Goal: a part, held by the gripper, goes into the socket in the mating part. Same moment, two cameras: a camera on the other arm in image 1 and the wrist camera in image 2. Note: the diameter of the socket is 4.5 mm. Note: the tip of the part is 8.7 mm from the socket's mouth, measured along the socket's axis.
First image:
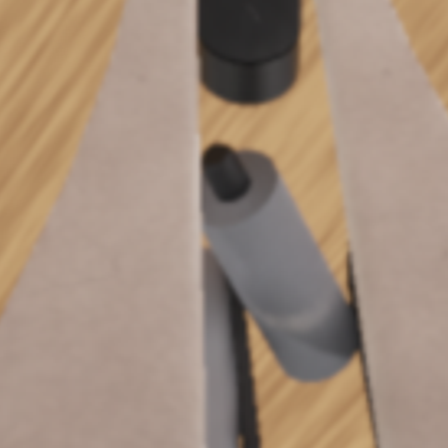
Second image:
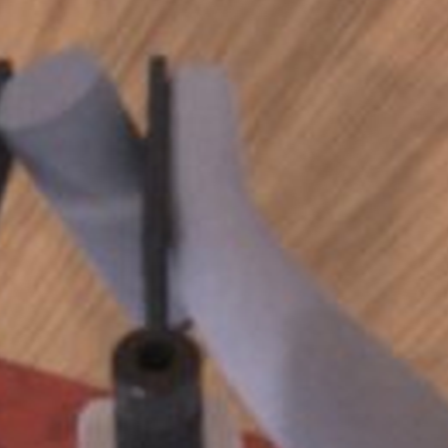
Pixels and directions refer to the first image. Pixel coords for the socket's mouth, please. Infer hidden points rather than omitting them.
(247, 68)
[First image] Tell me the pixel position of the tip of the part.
(214, 153)
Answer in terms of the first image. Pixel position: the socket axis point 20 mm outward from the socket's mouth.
(245, 202)
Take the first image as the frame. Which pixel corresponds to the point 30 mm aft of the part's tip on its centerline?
(317, 340)
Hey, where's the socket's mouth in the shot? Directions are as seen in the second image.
(155, 356)
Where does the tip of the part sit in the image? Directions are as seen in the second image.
(187, 318)
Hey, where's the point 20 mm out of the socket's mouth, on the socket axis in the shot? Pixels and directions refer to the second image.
(149, 212)
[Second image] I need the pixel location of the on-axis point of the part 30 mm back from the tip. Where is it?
(46, 90)
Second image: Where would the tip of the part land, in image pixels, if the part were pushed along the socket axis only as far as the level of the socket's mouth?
(188, 376)
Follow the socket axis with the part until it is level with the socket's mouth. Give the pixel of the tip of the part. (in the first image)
(214, 92)
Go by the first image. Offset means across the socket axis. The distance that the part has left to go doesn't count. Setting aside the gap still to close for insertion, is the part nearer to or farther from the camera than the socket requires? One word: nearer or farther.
nearer
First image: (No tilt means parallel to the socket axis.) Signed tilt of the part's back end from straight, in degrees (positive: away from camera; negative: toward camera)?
-3°
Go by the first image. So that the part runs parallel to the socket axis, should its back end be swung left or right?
Left
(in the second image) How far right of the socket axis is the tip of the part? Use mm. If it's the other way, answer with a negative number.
+3
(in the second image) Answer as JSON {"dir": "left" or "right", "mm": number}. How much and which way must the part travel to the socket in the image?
{"dir": "left", "mm": 3}
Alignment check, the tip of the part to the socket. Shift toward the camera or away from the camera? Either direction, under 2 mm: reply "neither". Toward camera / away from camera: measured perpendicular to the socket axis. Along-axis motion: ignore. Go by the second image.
Away
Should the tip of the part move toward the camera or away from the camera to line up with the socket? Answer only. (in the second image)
Away
